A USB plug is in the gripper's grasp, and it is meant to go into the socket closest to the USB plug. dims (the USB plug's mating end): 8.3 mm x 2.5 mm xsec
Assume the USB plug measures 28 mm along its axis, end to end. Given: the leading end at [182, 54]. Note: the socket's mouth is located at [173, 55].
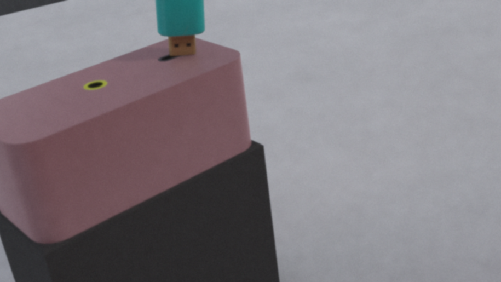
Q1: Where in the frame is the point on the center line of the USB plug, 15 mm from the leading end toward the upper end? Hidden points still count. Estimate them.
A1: [179, 6]
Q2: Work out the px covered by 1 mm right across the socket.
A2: 3.2
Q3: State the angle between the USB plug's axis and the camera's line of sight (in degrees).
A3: 72°
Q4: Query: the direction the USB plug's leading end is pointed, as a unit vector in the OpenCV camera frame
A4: [0.01, 0.90, 0.43]
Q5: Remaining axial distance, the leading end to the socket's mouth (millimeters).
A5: 0.6 mm
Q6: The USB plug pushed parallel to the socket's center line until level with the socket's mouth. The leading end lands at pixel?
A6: [183, 56]
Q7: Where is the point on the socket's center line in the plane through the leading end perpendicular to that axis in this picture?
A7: [172, 54]
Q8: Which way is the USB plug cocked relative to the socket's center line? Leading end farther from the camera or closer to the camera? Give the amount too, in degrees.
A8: Closer, 2°
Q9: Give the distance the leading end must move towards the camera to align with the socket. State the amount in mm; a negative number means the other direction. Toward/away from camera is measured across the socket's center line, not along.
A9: -1.7
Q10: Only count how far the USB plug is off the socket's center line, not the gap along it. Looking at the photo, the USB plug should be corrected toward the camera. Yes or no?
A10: No
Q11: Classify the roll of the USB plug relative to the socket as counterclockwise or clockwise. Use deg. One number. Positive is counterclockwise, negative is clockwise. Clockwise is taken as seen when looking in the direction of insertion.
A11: -29
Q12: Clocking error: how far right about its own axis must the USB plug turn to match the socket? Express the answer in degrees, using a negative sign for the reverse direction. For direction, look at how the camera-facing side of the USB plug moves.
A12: 29
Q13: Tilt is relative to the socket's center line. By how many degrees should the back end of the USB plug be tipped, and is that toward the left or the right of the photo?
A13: 6°, toward the left.
